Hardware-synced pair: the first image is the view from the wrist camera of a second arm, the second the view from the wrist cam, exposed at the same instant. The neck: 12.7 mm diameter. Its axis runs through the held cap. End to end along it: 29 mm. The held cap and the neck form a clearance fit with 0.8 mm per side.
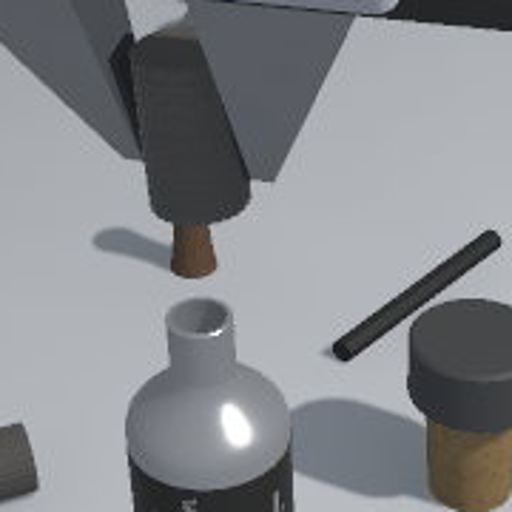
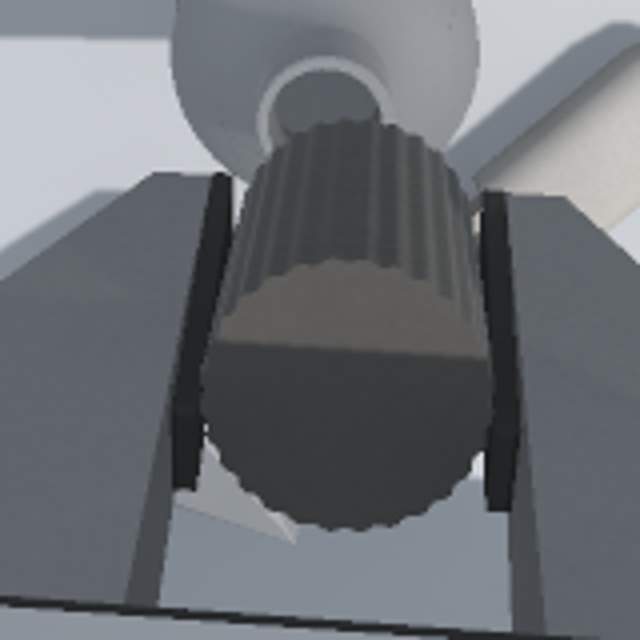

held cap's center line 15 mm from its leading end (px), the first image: (191, 123)

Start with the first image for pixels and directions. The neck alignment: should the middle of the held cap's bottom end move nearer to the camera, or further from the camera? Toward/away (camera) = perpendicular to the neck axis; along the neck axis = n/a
further

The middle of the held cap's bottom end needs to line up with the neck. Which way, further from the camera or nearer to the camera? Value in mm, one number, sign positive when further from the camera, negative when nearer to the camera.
2
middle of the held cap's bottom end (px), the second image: (355, 230)
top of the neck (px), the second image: (325, 124)
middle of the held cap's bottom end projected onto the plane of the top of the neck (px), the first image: (209, 320)
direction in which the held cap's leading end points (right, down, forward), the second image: [0.06, -0.22, 0.97]
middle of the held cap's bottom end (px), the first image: (200, 199)
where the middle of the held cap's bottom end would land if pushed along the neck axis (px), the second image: (350, 131)
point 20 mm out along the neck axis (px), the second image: (325, 196)
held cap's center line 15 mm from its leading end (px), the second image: (351, 306)
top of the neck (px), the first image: (199, 316)
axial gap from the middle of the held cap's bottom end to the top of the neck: 26 mm

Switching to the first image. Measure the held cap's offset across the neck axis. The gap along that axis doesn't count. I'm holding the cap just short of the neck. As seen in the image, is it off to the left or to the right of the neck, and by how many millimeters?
To the right, 2 mm

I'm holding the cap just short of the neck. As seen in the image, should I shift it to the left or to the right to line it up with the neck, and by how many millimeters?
To the left, 2 mm

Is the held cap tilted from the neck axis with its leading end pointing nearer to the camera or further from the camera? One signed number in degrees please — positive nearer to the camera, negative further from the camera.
1

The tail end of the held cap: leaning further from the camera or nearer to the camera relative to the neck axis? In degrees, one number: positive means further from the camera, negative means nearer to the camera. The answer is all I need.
1

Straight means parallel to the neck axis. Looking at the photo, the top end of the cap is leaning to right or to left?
left

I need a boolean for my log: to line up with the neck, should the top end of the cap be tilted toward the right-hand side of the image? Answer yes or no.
yes
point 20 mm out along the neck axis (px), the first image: (192, 225)
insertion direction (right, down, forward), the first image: [0.07, 0.87, 0.50]
